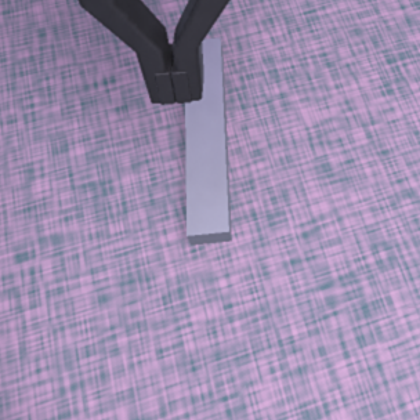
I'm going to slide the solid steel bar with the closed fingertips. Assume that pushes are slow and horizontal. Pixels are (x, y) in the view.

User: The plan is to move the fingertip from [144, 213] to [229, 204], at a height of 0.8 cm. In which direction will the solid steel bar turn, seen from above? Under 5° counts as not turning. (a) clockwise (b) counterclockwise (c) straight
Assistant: b
